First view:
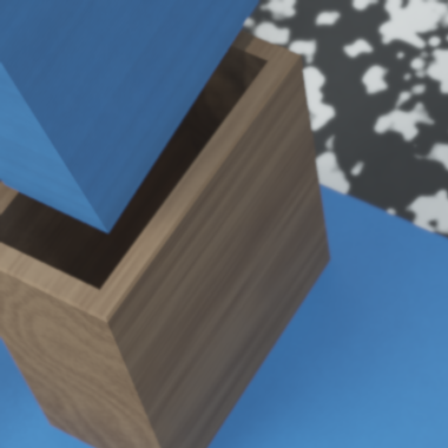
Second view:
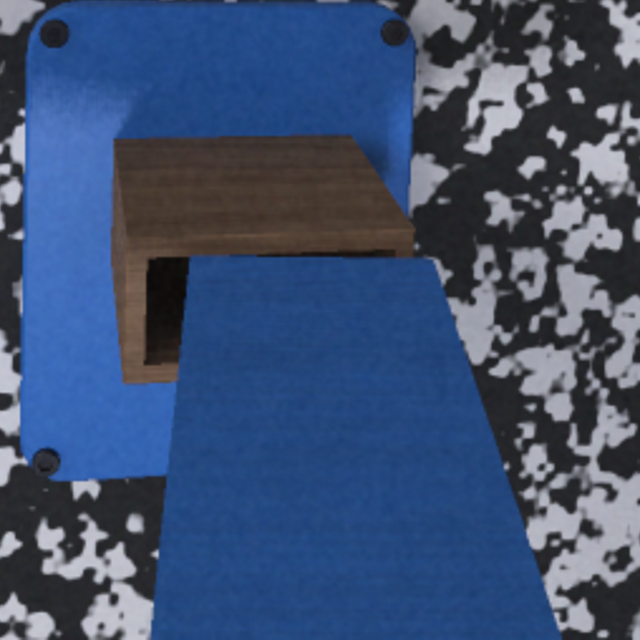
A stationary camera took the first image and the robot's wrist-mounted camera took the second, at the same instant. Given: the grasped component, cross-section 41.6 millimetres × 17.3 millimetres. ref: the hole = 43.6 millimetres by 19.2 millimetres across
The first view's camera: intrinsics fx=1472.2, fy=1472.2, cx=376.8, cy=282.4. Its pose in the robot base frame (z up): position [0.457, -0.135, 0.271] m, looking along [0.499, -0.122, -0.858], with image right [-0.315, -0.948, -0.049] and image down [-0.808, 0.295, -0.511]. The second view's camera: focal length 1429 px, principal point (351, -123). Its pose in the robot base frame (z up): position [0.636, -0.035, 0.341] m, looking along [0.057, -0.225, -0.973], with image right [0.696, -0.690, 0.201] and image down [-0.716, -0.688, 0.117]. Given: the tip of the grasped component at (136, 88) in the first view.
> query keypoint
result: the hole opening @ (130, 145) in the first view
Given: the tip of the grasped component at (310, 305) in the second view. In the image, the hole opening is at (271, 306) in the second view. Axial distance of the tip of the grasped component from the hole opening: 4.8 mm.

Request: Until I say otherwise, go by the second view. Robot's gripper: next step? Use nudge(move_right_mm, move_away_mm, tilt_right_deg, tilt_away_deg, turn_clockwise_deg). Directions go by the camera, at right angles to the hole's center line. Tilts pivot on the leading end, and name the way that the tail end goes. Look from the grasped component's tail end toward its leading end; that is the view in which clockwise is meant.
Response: nudge(-6.3, -0.4, 7, 3, 0)
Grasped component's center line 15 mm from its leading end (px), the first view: (106, 28)
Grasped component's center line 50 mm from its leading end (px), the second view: (326, 456)
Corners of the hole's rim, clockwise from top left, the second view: (147, 257), (395, 249), (390, 353), (144, 365)
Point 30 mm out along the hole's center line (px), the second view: (300, 386)
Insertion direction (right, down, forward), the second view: [-0.20, -0.12, 0.97]
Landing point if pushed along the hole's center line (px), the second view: (305, 294)
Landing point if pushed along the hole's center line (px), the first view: (142, 109)
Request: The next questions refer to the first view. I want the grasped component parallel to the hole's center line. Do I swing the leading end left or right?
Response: Left
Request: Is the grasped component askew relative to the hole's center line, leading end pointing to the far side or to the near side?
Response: Far side
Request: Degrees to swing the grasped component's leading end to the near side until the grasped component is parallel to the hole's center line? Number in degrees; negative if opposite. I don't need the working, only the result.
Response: +5
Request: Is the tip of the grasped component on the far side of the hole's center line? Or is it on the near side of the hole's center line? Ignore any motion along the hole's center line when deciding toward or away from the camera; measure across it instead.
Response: Far side
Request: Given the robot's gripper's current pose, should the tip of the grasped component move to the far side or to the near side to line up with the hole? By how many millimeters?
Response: Near side, 5.5 mm
